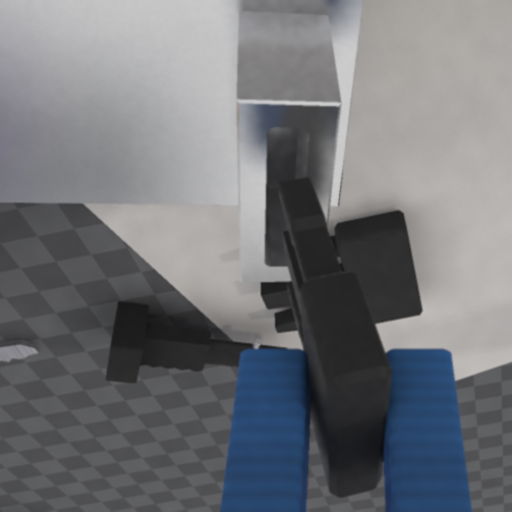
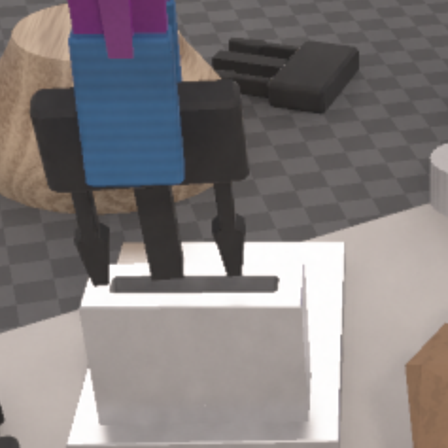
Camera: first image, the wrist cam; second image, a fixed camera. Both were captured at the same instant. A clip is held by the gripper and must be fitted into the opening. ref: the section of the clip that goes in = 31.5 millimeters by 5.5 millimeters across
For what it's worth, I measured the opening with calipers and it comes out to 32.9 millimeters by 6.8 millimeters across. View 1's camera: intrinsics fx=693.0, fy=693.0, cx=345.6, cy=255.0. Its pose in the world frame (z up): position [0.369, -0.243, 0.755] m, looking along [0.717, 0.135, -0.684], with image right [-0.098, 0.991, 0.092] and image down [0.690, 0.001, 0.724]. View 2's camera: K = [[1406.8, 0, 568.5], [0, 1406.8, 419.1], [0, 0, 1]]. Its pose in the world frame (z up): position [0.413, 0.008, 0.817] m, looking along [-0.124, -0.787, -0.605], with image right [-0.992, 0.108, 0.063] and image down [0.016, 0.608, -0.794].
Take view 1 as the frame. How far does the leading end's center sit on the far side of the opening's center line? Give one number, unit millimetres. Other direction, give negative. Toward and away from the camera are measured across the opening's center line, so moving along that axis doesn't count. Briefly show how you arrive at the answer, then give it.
View 1: leading end at (298, 239), opening at (284, 203)
View 2: leading end at (168, 272), opening at (195, 284)
Let g be the gap along the axis, d the offset away from view 1's camera, and s the offset to the right in view 1
s ≈ 2.0 mm
In view 1 it looks 6.3 mm out along the axis: 0.67 g + 0.74 d - 0.01 s = 6.3
In view 2 it looks -4.8 mm across the axis (right is positive): -1.0 d - 0.07 s = -4.8
Solving: g = 4.3 mm, d = 4.7 mm
Answer: +4.7

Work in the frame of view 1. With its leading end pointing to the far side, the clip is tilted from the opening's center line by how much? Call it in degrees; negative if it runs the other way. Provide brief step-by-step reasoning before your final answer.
If it were straight, the clip would be seen about 45° from end-on
It's seen about 47° from end-on
Its rear end leans 47 - 45 = 2° to the far side, so its leading end points to the near side
Answer: -2

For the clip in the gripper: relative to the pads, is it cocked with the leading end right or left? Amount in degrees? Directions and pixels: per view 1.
left, 15°

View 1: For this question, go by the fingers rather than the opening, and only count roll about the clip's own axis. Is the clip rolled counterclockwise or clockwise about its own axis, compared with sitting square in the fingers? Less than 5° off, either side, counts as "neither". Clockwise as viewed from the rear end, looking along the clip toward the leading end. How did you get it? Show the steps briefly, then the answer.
Across its leading end, its midline runs from (283, 241) to (313, 236)
Square in the fingers, that would run from (283, 242) to (313, 236)
So it's rolled about 0°
Answer: neither

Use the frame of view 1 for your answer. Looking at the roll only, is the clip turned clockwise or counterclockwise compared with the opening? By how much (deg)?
counterclockwise, 6°

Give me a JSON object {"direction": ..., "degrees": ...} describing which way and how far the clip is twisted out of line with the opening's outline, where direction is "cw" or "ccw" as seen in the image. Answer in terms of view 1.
{"direction": "ccw", "degrees": 6}

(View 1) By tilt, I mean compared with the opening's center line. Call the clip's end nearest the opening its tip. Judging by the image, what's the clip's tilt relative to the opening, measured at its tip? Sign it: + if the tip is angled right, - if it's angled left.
-9°

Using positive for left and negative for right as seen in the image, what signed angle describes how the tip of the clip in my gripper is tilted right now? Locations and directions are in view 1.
9°

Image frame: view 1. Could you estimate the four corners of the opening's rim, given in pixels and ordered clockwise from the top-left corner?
(267, 127), (309, 128), (299, 266), (264, 266)

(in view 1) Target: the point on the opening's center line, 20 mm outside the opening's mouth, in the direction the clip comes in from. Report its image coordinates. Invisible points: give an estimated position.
(288, 289)

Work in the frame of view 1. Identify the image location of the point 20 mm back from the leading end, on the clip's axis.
(324, 327)

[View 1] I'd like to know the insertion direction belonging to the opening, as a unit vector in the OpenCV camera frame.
[-0.09, -0.72, 0.68]

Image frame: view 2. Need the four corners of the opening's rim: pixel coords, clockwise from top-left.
(112, 275), (280, 275), (278, 293), (107, 293)

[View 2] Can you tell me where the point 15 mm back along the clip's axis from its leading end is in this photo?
(157, 211)

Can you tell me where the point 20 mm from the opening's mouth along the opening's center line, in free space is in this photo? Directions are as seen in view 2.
(184, 194)

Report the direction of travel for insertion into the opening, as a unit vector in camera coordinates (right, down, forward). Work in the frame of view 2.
[-0.06, 0.79, 0.60]

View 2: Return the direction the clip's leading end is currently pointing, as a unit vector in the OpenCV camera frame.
[-0.07, 0.68, 0.73]

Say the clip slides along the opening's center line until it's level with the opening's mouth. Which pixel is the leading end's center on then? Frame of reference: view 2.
(170, 290)

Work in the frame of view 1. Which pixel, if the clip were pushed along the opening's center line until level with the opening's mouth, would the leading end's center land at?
(297, 222)
